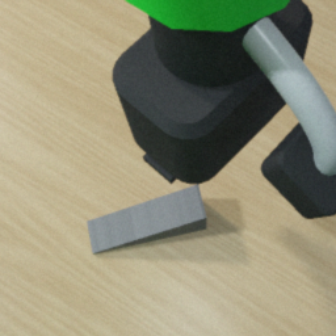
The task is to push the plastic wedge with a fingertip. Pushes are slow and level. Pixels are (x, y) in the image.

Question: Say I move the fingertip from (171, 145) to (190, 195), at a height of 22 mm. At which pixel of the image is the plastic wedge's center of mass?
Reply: (161, 218)

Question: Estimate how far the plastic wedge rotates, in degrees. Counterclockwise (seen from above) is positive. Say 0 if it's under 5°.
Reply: -16
